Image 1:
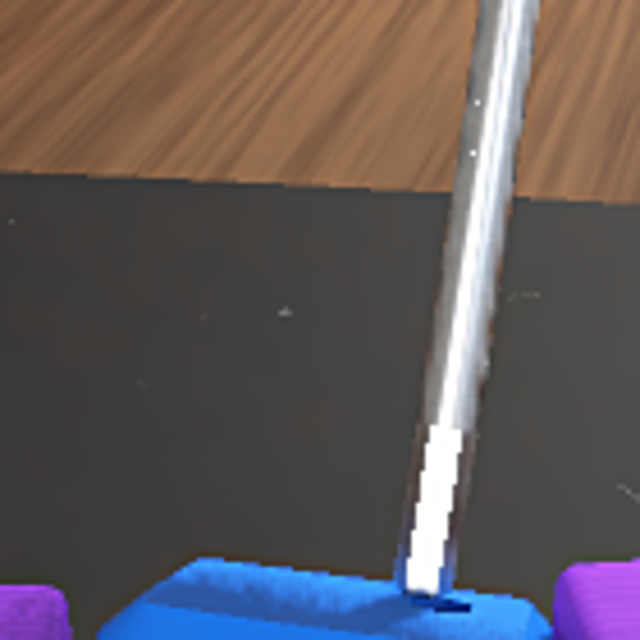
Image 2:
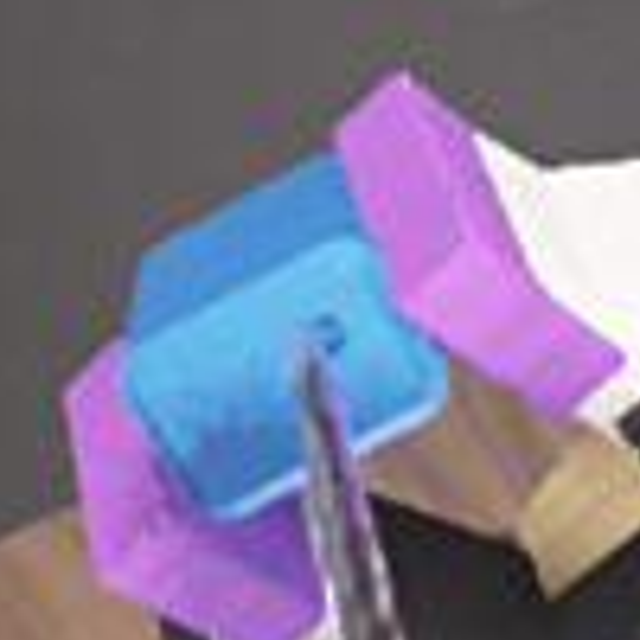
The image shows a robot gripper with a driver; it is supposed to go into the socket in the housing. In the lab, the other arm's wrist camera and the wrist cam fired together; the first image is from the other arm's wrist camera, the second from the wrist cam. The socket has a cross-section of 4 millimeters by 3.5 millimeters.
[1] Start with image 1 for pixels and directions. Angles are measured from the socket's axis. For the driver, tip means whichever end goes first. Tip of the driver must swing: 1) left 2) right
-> 2
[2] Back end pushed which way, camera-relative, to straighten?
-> Away from the camera.
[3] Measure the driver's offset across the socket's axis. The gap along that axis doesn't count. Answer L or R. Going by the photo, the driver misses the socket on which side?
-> L
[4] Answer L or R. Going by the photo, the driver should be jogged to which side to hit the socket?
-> R
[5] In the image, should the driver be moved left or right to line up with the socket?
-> Right
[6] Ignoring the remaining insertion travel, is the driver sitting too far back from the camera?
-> Yes.
